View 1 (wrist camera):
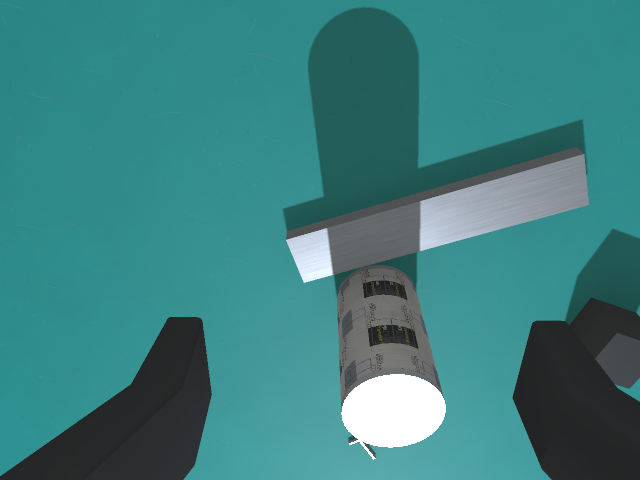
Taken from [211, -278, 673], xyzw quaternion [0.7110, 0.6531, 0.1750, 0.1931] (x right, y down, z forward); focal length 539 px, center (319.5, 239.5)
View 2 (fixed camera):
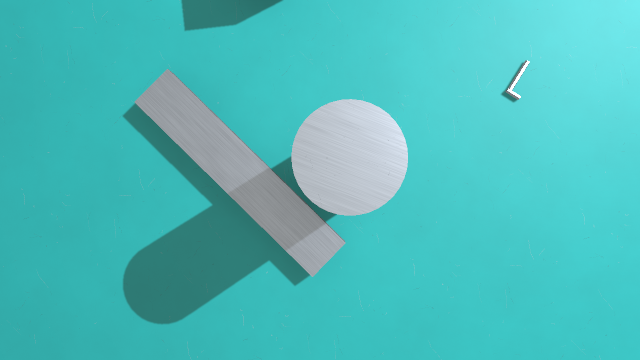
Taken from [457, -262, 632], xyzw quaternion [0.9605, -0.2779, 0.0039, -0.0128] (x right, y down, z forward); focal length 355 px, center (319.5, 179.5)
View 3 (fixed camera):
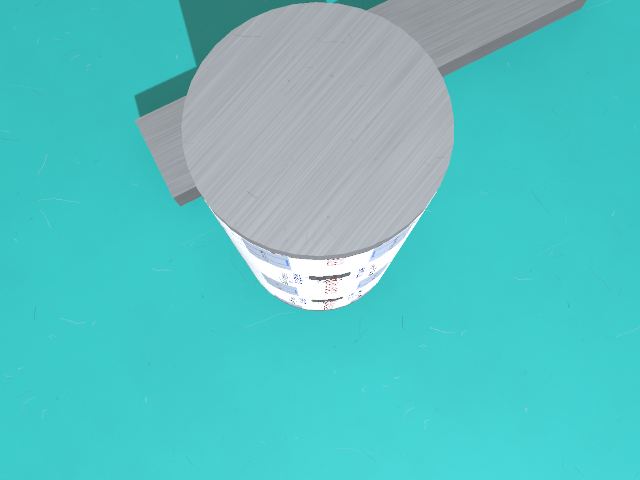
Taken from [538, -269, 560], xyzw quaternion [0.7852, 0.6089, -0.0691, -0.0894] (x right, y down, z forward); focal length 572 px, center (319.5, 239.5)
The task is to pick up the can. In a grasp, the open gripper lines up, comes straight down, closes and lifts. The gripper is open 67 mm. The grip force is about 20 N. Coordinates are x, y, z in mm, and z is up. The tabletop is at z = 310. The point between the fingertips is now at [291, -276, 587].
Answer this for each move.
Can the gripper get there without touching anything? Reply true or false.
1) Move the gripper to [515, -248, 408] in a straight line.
false
